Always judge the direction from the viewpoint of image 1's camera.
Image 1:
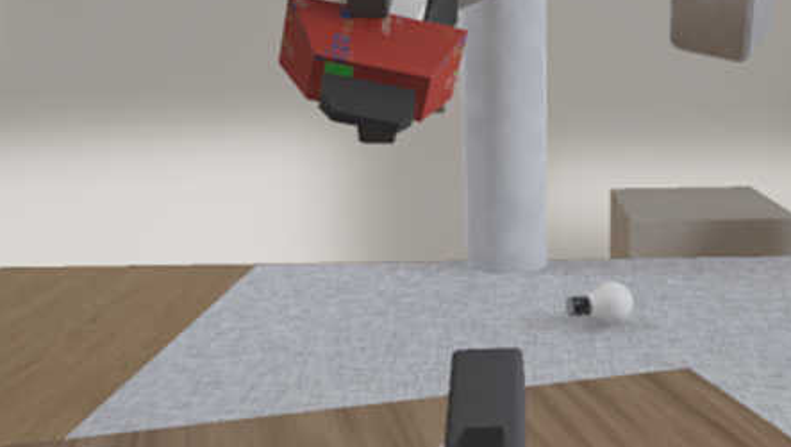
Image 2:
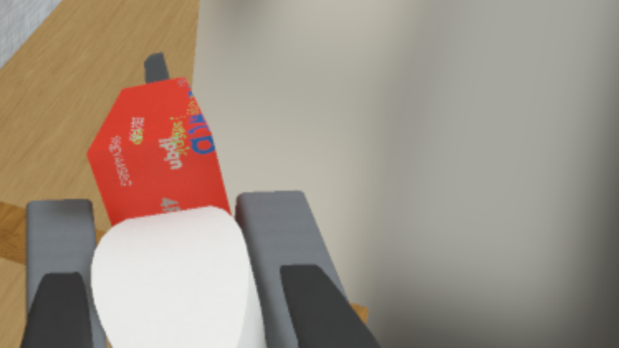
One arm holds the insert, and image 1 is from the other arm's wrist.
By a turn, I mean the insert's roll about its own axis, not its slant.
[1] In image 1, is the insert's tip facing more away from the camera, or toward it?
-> toward
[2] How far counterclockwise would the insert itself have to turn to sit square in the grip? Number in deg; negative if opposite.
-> 14.0
